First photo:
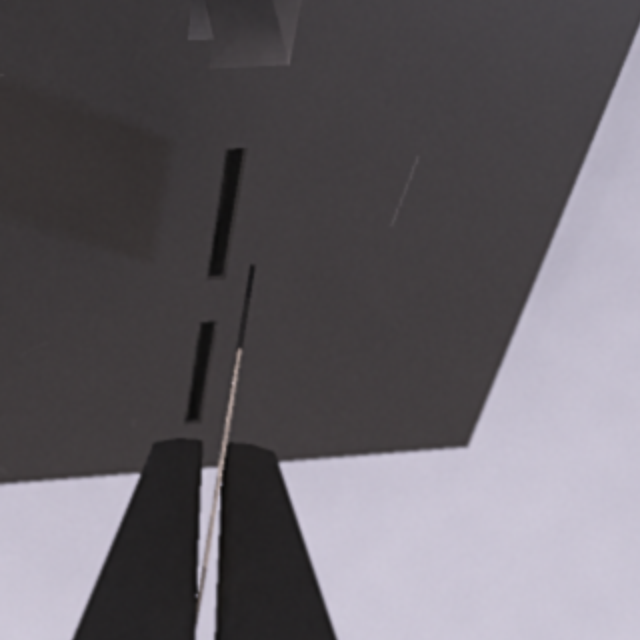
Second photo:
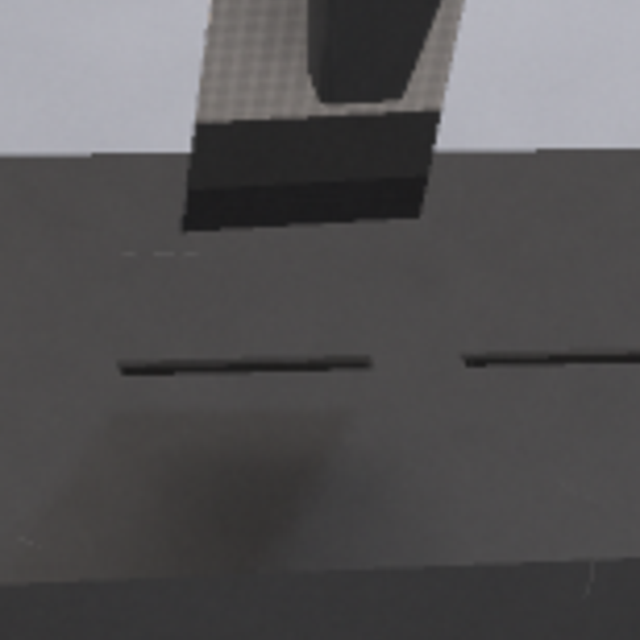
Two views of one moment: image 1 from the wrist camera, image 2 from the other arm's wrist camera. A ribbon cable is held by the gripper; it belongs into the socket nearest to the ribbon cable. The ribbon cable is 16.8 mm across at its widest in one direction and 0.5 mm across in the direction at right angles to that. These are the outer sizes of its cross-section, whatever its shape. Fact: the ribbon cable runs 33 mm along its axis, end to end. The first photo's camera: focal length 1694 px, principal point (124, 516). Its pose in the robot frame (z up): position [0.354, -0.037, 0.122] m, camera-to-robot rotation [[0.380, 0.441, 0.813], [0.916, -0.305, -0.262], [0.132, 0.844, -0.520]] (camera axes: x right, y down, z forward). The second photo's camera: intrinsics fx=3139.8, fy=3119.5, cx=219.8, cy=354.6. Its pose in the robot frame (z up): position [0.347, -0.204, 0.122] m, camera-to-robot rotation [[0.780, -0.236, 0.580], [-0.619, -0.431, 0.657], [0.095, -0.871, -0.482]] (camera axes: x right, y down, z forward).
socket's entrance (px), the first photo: (225, 217)
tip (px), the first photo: (242, 327)
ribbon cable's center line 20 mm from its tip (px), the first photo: (215, 499)
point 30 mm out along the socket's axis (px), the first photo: (282, 480)
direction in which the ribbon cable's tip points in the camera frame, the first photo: [0.16, -0.80, 0.58]
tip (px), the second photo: (301, 222)
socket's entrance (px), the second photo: (247, 365)
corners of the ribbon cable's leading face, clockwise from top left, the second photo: (183, 227), (415, 213), (416, 218), (185, 232)
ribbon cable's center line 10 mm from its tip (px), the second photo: (319, 114)
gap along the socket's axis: 11 mm
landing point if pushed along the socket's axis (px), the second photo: (283, 364)
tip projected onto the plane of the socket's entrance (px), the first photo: (222, 236)

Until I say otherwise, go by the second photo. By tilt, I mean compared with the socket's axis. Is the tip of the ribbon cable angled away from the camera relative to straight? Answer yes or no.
yes

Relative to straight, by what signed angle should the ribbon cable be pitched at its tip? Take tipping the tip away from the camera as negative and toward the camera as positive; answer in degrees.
+17.0°

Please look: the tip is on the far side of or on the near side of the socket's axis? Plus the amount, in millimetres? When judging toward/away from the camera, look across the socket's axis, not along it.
far side, 1 mm

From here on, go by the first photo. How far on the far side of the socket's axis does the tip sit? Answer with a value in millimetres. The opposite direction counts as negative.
3

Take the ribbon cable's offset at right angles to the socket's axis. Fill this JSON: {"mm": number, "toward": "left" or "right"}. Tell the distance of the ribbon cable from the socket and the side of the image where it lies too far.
{"mm": 1, "toward": "left"}

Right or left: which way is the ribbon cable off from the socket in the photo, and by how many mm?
Left, 1 mm
